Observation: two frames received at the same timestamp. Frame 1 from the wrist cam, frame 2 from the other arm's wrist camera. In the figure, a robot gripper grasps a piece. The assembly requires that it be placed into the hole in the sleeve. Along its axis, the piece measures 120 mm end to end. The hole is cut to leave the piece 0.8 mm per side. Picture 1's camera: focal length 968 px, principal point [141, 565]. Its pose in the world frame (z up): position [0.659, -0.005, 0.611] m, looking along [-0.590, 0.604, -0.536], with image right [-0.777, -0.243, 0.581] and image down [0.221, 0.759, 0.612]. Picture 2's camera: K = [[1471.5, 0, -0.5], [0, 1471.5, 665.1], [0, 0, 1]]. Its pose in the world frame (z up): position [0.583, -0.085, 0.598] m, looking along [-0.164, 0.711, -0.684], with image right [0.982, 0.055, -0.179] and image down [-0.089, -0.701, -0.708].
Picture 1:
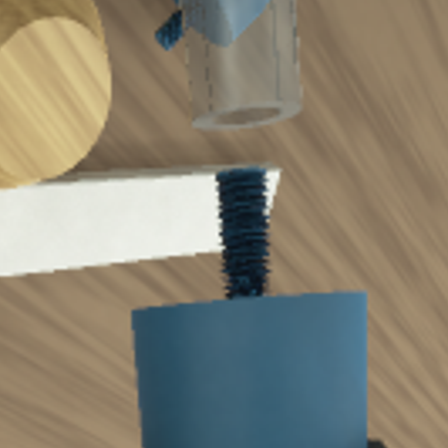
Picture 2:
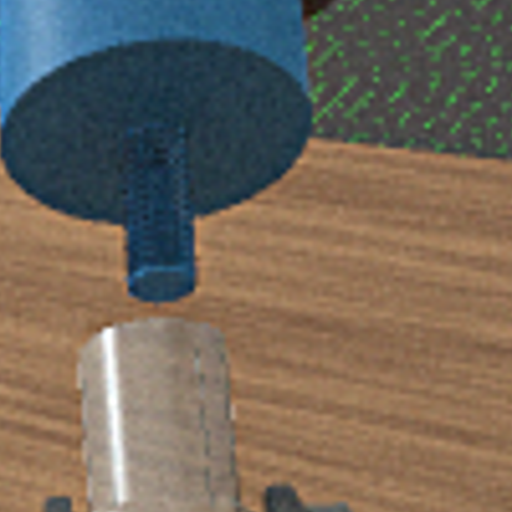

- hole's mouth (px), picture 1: [246, 116]
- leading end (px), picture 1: [241, 172]
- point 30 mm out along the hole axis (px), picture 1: [268, 395]
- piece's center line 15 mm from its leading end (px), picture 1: [247, 313]
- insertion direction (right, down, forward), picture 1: [-0.11, -0.97, -0.22]
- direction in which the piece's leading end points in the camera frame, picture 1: [-0.07, -0.97, -0.23]
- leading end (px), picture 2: [162, 287]
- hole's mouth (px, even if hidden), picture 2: [151, 351]
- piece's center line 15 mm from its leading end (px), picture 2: [153, 128]
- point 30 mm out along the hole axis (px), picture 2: [126, 30]
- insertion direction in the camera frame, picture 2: [0.05, 0.97, -0.23]
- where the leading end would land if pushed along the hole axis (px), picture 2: [167, 350]
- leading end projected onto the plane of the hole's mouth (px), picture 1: [236, 116]
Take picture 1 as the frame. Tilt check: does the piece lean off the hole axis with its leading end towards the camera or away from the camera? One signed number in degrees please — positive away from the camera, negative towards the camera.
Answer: 0
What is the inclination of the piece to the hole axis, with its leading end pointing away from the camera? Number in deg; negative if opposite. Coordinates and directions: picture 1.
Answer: 0
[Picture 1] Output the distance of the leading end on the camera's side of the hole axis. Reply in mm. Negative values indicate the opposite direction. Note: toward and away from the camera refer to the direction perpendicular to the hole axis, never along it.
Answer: 0.8
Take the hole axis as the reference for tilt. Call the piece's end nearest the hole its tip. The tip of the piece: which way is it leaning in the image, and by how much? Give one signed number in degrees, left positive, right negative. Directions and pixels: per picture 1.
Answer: -2°
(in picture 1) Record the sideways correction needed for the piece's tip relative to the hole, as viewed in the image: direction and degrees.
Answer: Left, 2°
